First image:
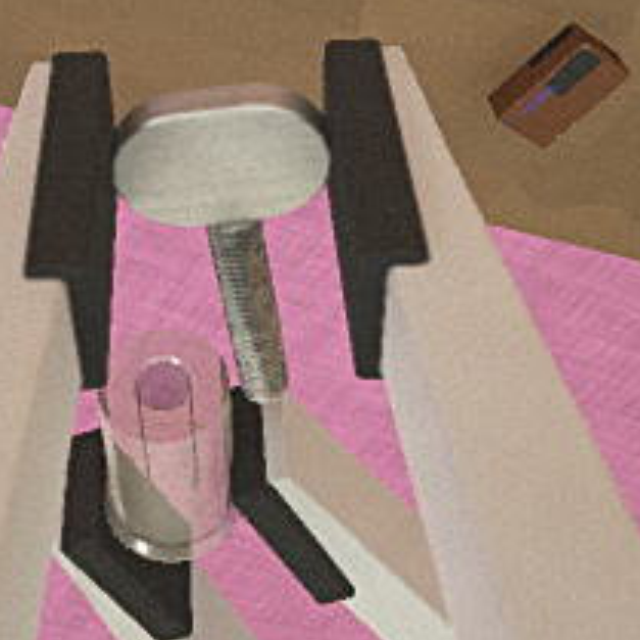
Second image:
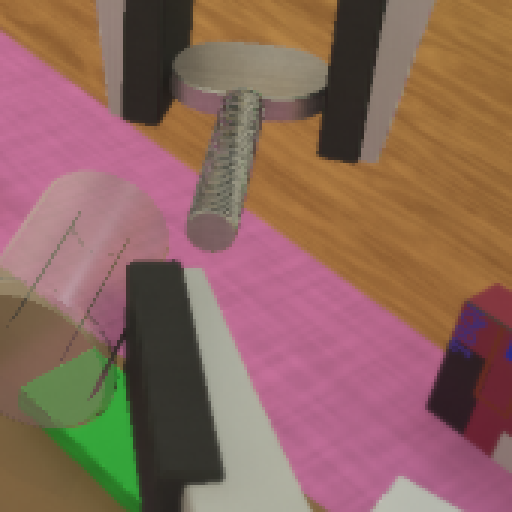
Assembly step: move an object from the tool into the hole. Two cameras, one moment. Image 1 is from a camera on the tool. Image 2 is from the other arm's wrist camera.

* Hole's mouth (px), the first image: (162, 382)
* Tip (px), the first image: (265, 381)
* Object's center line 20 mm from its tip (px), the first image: (242, 268)
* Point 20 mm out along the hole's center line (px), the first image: (151, 271)
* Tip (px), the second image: (210, 232)
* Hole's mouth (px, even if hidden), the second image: (102, 228)
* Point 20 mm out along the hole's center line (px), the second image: (154, 141)
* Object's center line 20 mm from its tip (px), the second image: (234, 141)
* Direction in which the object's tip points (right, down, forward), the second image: [-0.30, 0.55, -0.78]
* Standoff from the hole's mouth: 1.6 mm
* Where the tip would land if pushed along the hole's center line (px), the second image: (206, 240)
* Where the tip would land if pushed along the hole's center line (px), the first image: (265, 390)

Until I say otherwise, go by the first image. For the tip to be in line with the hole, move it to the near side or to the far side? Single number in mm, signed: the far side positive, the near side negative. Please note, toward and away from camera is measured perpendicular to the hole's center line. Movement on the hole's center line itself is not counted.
1.8

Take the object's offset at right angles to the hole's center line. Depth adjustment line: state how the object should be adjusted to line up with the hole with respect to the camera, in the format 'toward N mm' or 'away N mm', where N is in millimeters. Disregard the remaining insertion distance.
away 1.8 mm

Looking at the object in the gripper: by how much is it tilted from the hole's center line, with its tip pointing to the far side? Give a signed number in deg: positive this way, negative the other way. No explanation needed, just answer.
-1

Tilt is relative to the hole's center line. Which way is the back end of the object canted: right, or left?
It's canted left.

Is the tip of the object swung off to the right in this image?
Yes.
